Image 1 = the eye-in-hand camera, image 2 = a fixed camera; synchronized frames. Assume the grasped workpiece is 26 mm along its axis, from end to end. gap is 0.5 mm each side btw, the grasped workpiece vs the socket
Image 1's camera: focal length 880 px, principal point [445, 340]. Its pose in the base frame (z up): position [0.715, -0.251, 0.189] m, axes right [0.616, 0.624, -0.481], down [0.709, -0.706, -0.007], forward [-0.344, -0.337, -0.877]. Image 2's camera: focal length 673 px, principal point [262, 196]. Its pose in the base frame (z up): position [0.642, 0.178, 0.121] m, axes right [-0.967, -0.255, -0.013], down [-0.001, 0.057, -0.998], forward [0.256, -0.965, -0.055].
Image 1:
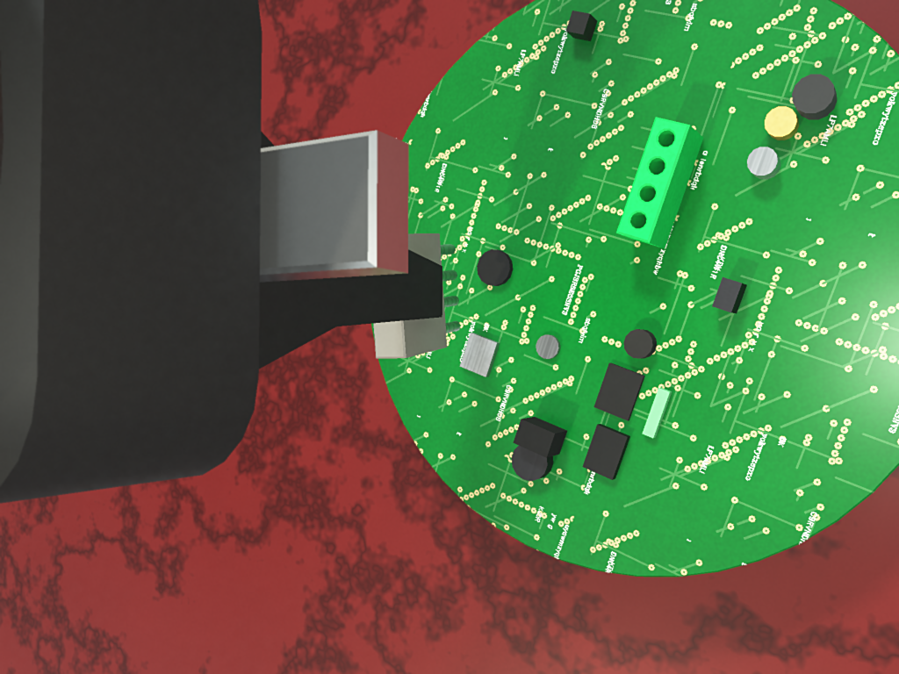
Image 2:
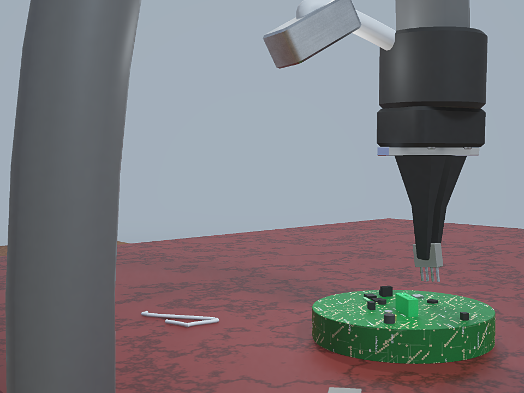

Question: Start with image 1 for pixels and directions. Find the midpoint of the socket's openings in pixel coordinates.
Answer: [651, 179]

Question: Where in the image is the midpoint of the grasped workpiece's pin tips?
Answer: [453, 287]

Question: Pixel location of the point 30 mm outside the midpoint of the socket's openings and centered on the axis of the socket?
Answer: [596, 146]

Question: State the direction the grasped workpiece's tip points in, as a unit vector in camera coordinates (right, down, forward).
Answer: [0.45, -0.11, 0.88]

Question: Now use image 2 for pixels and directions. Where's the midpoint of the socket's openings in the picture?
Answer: [406, 295]

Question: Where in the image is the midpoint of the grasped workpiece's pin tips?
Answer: [430, 281]

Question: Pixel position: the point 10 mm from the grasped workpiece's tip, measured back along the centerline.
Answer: [428, 266]

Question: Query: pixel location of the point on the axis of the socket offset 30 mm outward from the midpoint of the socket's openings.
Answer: [406, 249]

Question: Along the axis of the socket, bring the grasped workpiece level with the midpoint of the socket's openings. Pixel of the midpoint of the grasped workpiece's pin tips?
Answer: [430, 285]

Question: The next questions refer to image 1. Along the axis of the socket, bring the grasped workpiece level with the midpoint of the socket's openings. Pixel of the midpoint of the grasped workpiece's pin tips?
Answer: [460, 288]

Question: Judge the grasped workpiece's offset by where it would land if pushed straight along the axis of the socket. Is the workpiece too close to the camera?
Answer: No.

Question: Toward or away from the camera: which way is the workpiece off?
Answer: Away from the camera

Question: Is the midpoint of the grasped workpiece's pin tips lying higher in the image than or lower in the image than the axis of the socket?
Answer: lower

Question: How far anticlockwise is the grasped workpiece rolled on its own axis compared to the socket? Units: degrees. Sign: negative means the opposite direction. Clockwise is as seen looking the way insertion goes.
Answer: 20

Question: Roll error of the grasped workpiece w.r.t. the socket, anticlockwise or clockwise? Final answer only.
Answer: anticlockwise

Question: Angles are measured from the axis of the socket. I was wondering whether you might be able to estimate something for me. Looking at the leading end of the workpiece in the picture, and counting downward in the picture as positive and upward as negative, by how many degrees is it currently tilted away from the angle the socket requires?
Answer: -6°

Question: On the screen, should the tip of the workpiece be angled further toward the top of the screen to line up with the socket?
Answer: No
